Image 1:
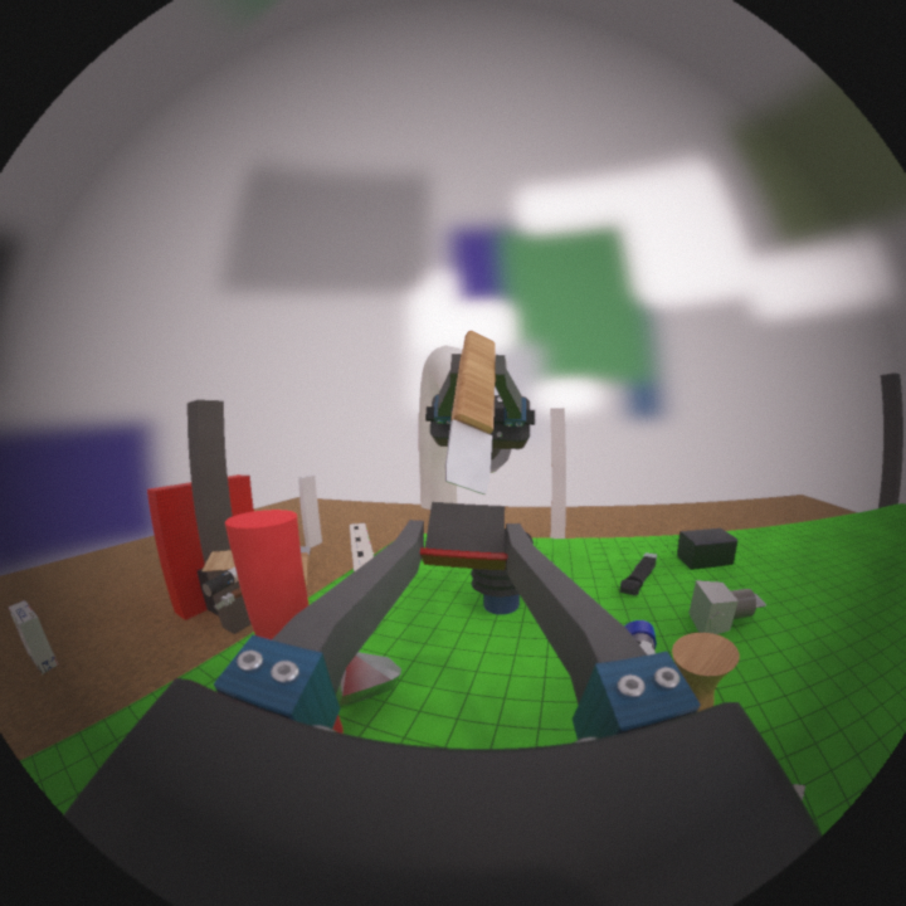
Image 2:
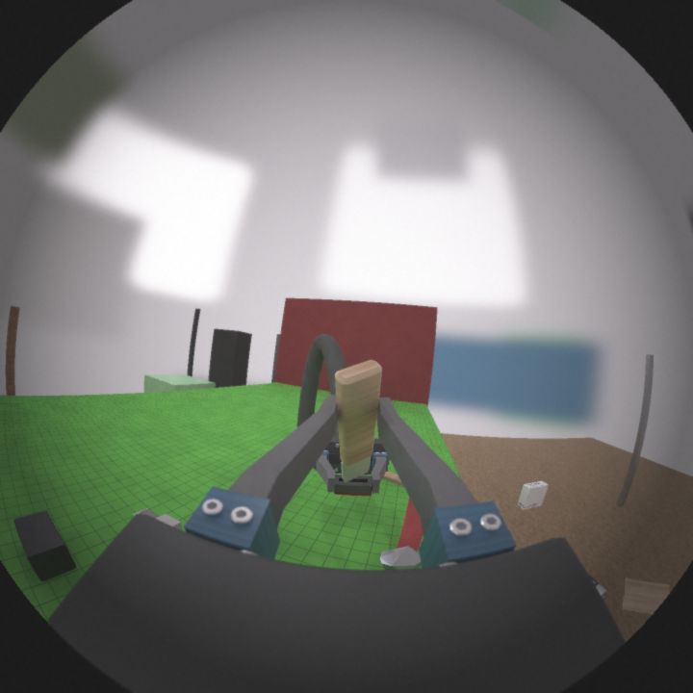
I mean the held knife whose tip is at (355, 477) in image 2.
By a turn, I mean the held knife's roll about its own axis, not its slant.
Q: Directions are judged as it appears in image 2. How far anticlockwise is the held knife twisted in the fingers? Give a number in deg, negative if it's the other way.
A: 31
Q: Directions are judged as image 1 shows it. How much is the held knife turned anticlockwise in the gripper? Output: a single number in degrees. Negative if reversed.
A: -31
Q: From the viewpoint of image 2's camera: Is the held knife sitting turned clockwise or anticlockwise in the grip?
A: anticlockwise
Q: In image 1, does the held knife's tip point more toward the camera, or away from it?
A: toward
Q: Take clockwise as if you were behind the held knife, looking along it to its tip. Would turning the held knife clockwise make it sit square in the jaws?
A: yes
